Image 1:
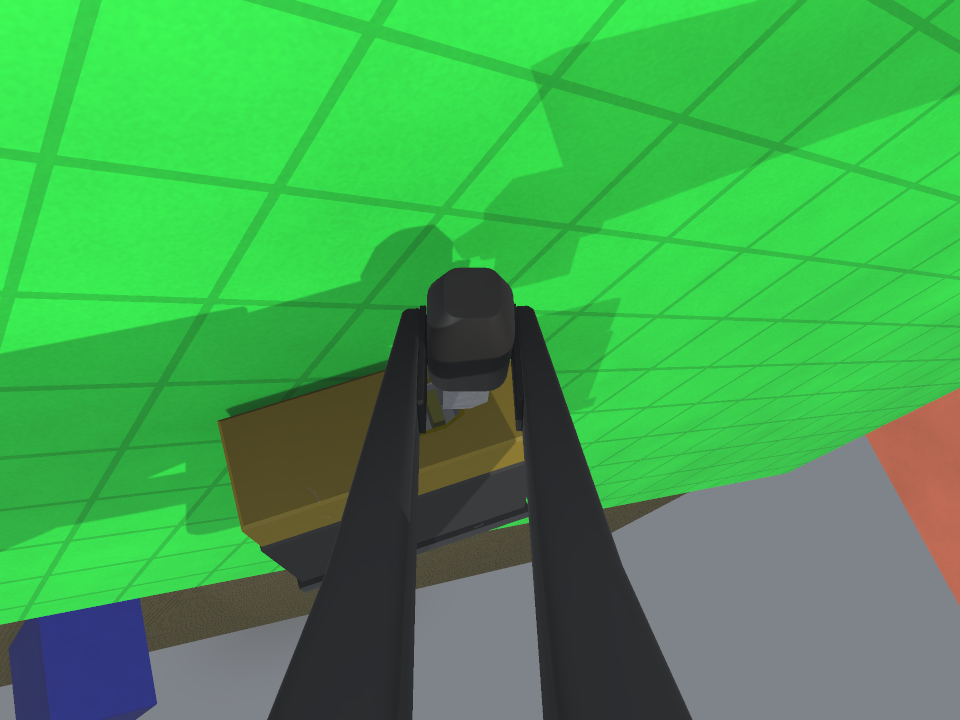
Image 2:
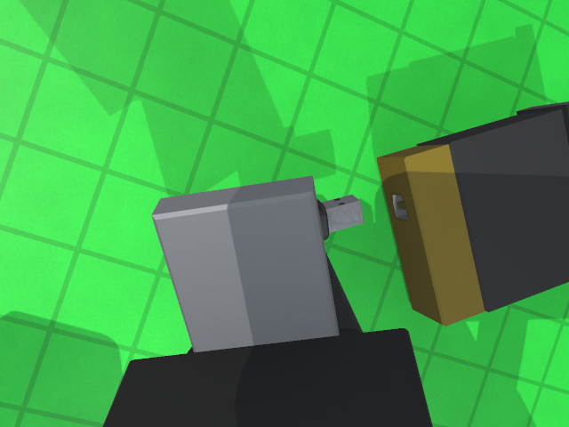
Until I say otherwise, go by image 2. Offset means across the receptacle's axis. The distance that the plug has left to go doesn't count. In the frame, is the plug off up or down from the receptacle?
up
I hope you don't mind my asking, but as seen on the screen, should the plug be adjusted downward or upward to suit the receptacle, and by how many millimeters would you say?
Downward, 3.7 mm
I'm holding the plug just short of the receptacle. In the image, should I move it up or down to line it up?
down
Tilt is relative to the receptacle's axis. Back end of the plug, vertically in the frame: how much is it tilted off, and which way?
2°, up
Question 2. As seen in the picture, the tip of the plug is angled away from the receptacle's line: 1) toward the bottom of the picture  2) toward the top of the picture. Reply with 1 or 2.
1
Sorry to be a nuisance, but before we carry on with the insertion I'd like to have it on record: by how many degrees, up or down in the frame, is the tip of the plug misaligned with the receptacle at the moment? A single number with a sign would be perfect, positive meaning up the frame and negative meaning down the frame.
-2°
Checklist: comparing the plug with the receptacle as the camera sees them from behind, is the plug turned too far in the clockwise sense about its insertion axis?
Yes
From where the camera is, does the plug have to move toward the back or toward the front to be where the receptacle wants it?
back
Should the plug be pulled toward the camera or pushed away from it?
pushed
